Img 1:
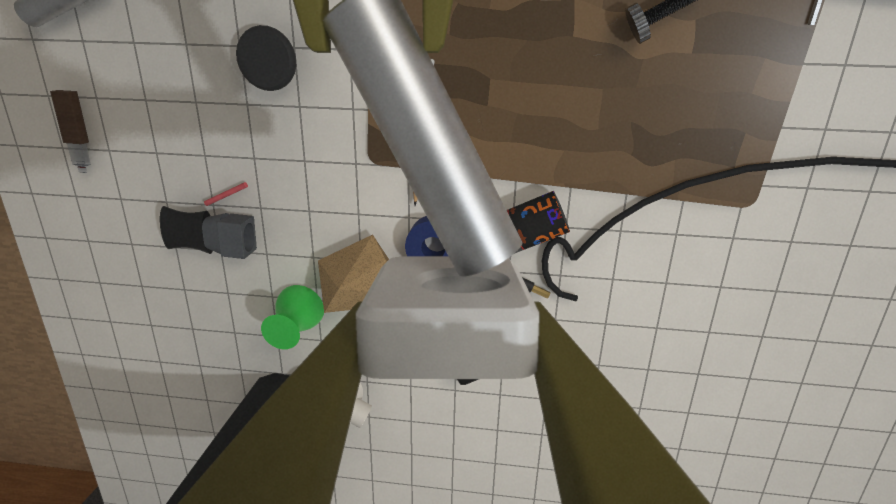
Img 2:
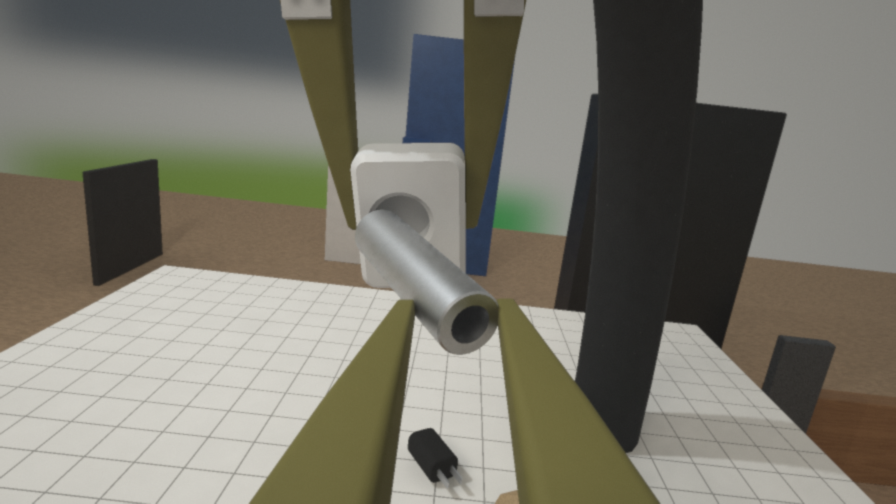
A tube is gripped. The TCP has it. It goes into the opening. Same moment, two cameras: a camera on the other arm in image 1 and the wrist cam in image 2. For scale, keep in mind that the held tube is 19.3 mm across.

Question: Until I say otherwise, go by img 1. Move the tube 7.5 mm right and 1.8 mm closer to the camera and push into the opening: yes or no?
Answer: No. That move goes the wrong way. Swing the tube's rear end 27.5° right and 3.2° farther from the camera, pivoting on its tip. Shift the tube 7.5 mm left and 1.8 mm closer to the camera. Then slide it straight in.
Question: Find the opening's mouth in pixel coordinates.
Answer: (461, 279)
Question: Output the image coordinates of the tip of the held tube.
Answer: (489, 257)
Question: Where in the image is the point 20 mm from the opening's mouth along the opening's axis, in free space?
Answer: (462, 205)
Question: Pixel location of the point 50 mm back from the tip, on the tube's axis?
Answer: (400, 85)
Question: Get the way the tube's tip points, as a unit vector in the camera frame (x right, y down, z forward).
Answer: [0.46, 0.86, 0.23]
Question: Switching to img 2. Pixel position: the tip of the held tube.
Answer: (379, 234)
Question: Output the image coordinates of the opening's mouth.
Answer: (400, 224)
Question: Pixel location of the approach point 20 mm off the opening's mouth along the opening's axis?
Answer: (395, 247)
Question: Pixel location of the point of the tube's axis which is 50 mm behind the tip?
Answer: (436, 291)
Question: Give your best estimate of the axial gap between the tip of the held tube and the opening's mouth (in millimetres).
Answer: 5.6 mm
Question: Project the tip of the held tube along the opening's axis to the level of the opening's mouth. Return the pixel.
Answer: (381, 227)
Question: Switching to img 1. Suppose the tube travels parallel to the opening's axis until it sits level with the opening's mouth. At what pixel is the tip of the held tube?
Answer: (489, 277)
